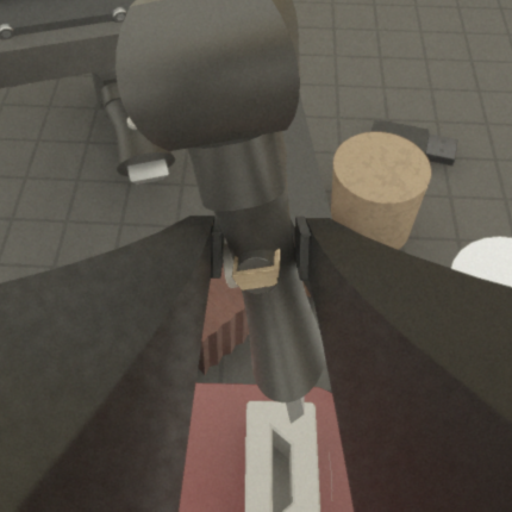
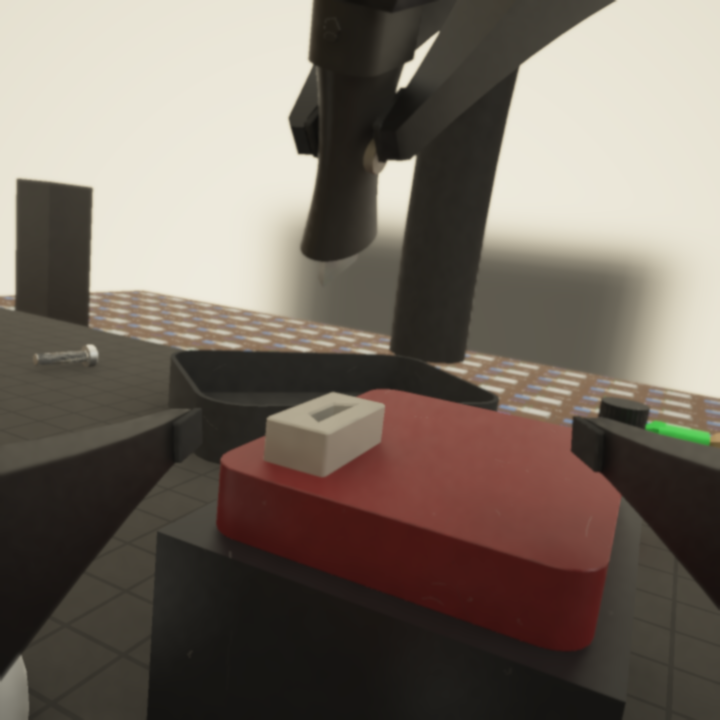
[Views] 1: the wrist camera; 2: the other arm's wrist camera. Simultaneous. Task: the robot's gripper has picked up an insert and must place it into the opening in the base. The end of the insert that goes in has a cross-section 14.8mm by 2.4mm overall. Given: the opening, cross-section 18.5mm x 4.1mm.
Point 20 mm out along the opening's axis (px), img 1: (287, 430)
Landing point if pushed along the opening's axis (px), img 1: (288, 463)
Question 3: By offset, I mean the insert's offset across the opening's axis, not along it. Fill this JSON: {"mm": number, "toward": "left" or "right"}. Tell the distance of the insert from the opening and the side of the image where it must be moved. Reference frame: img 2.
{"mm": 2.0, "toward": "right"}
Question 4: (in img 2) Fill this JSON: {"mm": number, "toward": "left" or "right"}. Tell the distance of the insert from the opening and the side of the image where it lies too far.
{"mm": 2.0, "toward": "left"}
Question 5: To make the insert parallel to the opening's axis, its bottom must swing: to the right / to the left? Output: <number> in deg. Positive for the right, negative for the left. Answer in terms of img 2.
1
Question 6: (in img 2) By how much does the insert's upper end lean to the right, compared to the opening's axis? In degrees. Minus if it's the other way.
1
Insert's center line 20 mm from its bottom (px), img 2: (346, 183)
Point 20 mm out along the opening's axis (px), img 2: (339, 321)
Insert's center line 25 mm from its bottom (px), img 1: (269, 274)
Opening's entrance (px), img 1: (282, 471)
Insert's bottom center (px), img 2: (335, 271)
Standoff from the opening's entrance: 30.8 mm
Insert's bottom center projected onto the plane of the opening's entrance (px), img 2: (321, 410)
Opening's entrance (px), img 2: (330, 410)
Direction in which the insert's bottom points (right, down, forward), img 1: [0.22, 0.91, 0.36]
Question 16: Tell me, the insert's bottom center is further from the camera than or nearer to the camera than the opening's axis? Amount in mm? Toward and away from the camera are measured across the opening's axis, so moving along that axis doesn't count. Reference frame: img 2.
Nearer, 1.0 mm
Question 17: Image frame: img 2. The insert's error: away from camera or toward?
Toward the camera.
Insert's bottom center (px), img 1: (297, 394)
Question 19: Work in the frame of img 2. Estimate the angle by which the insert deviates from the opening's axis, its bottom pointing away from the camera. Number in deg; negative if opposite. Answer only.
28
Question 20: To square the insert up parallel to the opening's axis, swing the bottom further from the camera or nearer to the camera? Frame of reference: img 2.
Nearer
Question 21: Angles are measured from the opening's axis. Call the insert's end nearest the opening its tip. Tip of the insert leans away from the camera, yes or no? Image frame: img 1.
No
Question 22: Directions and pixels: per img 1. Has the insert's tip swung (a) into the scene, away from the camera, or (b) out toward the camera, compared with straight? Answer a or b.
b
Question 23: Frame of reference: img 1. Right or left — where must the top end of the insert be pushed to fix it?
It must be pushed to the right.
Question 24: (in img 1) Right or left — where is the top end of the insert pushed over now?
It is pushed over to the left.
